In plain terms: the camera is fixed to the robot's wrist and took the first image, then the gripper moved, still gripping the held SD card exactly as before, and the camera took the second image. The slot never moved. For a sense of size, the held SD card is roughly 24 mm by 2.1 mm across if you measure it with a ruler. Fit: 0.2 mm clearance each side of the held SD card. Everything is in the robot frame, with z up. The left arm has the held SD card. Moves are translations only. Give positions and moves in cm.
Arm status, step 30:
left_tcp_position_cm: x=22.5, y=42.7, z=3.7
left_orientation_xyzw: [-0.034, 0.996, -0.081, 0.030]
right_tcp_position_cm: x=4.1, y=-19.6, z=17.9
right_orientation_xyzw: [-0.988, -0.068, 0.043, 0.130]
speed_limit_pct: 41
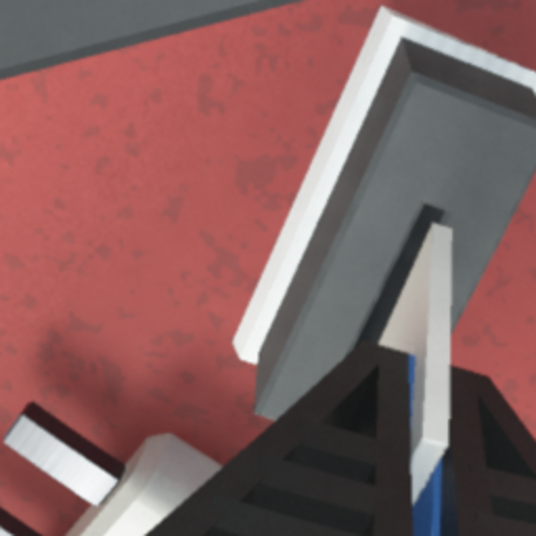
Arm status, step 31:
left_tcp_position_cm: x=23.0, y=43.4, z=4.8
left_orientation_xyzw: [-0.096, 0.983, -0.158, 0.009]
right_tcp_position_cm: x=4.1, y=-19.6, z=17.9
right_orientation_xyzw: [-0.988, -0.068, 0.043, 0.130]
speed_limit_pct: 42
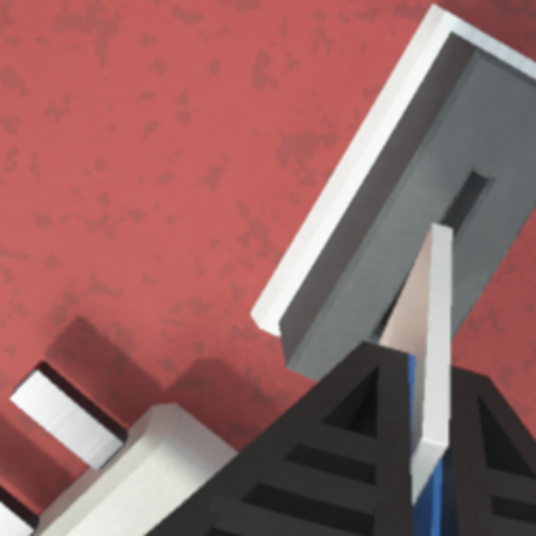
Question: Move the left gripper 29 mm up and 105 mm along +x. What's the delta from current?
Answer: x=10.5, y=0.0, z=2.9
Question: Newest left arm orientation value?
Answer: [-0.096, 0.983, -0.158, 0.009]
